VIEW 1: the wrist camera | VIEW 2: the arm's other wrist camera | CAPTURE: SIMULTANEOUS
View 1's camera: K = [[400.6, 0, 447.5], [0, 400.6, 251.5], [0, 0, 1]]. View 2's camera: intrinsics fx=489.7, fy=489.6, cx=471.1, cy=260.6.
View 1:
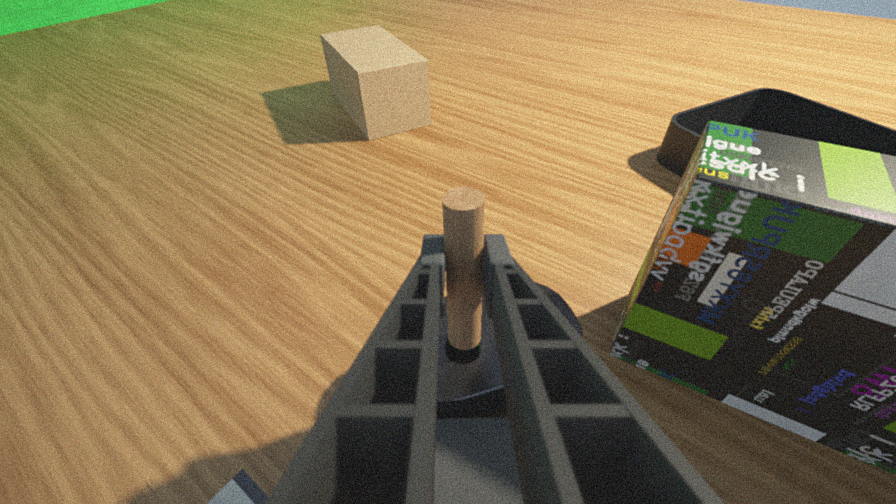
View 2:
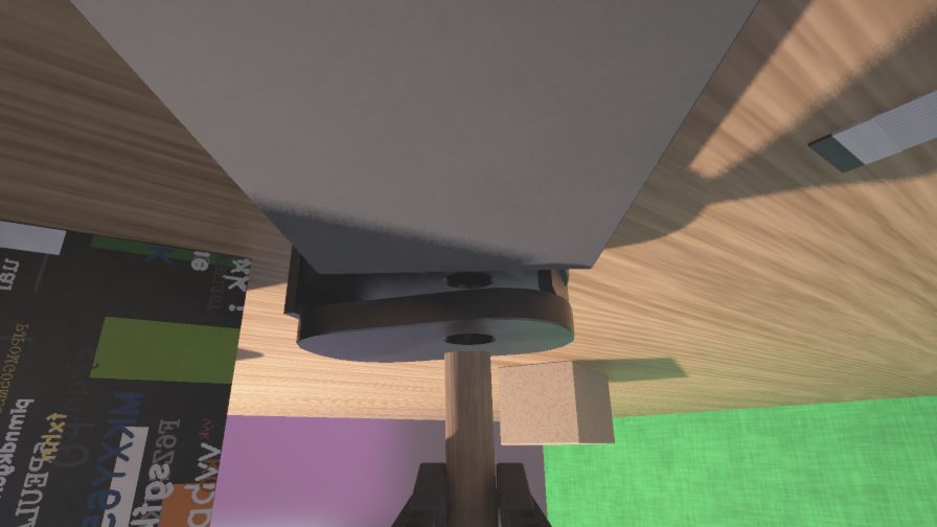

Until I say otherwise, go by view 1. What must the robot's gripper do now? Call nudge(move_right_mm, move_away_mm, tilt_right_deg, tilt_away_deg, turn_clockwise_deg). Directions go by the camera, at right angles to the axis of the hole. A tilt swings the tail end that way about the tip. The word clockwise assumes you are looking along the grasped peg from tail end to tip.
nudge(-0.6, -2.9, 1, -5, 0)
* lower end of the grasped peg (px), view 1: (464, 336)
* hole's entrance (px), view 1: (462, 347)
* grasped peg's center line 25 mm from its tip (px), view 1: (464, 286)
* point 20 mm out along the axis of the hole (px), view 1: (463, 314)
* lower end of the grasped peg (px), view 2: (467, 353)
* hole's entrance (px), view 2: (469, 339)
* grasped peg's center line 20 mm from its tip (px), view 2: (469, 437)
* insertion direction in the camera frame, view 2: [-0.02, -0.93, 0.36]
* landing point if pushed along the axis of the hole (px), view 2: (467, 341)
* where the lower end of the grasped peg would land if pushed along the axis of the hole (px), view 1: (464, 341)

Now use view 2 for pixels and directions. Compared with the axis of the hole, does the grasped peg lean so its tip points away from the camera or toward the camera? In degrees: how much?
toward, 5°

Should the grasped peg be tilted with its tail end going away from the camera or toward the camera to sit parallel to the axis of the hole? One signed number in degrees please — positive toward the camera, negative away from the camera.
5
